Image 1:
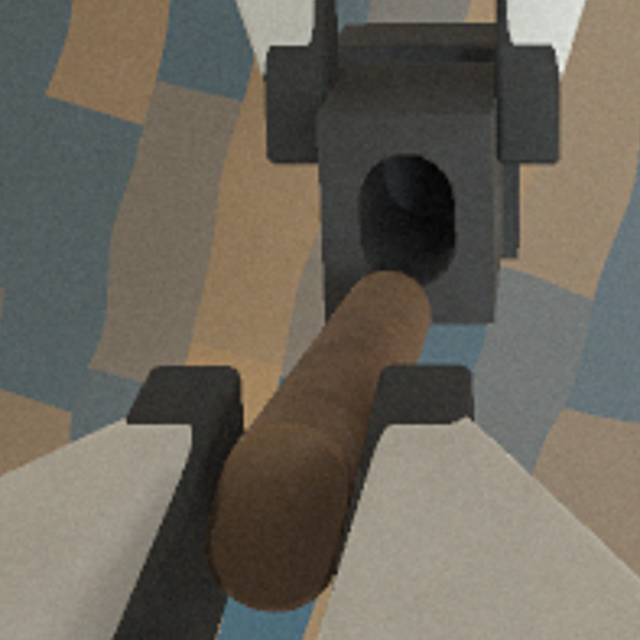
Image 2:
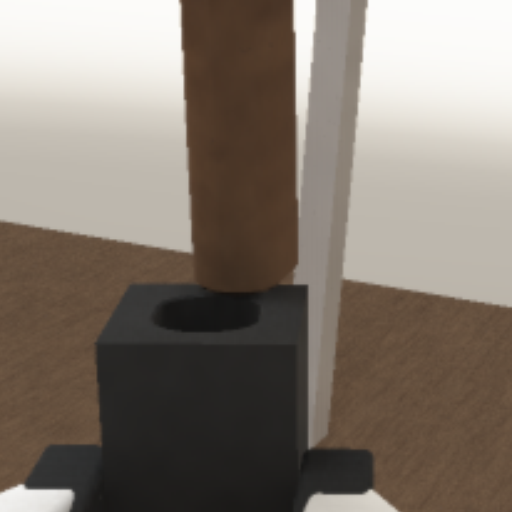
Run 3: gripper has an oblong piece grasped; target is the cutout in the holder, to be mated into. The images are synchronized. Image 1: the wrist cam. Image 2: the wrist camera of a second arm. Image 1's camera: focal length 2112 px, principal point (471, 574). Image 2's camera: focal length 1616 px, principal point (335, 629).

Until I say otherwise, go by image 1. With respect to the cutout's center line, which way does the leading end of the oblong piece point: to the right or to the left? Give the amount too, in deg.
0°

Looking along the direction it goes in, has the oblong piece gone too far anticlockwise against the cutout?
No

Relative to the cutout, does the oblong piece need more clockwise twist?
No.

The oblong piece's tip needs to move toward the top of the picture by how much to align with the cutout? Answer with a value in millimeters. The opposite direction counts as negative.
8.7

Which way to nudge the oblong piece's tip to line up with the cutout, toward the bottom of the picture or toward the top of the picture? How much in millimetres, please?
Up, 8.7 mm

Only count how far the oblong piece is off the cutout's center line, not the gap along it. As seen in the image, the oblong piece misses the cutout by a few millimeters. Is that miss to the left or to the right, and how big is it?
To the left, 2.0 mm

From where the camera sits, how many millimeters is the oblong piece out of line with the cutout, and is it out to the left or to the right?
2.0 mm, to the left

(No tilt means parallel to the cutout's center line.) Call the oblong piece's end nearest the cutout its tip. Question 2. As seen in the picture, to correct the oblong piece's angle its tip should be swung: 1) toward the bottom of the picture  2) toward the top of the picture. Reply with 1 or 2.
2

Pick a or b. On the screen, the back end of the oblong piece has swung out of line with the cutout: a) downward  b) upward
b

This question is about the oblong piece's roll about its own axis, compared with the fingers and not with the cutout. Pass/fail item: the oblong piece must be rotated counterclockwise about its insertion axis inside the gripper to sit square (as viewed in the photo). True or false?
True

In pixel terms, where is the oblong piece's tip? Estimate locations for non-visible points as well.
(382, 331)

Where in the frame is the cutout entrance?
(406, 221)

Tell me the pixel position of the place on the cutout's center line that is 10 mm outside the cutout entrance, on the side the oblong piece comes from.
(398, 250)

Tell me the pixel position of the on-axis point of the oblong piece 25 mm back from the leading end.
(355, 382)

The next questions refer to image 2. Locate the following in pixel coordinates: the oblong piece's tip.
(246, 274)

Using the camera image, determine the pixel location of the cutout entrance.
(208, 312)

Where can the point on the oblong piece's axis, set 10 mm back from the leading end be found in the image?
(242, 143)

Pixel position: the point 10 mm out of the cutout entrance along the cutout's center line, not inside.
(203, 170)

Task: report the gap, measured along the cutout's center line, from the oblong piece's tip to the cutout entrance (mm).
0.7 mm

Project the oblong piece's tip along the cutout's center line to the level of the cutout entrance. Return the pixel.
(246, 283)

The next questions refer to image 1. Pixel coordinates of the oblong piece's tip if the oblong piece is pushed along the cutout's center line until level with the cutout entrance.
(383, 328)

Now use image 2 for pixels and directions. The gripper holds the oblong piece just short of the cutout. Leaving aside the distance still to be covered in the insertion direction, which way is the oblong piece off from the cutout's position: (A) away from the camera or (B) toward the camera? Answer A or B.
A

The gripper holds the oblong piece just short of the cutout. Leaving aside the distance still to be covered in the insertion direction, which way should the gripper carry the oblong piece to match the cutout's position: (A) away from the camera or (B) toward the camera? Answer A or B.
B

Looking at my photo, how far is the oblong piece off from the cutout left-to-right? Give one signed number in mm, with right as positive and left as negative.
+3.0 mm

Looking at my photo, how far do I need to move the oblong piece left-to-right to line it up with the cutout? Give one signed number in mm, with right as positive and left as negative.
-3.0 mm
